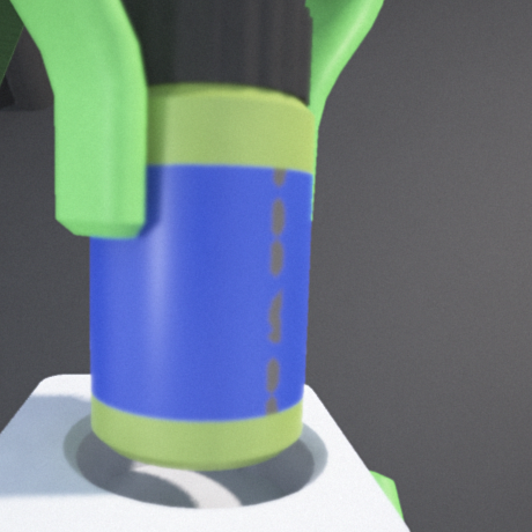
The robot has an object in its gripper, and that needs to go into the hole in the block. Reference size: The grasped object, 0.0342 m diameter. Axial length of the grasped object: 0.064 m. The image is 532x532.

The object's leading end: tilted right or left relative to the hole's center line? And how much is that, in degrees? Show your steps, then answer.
Leading end at x=196, y=430
50 mm back along its center line: x=201, y=119
If it were straight, that would be at x=206, y=116
The difference has a component of 4.8 px left
At about 6.55 px/mm, that's 4.8 / 6.55 = 0.7 mm
Its rear end leans asin(0.7 / 50) = 1° that way, so its leading end points right
Final answer: Right, 1 deg
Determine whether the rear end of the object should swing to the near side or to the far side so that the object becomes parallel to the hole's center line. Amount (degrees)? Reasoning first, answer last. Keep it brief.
Leading end at x=196, y=430
50 mm back along its center line: x=201, y=119
If it were straight, that would be at x=206, y=116
The difference has a component of 2.0 px to the far side
At about 0.95 px/mm, that's 2.0 / 0.95 = 2.1 mm
Its rear end leans asin(2.1 / 50) = 2° that way, so its leading end points to the near side
Final answer: Near side, 2 deg
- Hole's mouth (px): x=195, y=438
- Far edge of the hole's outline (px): x=196, y=398
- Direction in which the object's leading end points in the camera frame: [-0.01, 0.99, 0.12]
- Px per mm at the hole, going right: 6.0
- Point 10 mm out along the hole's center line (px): x=197, y=380
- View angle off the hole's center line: 66 deg
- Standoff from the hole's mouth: 1.5 mm
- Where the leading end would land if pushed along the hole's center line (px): x=195, y=439
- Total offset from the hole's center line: 0.1 mm
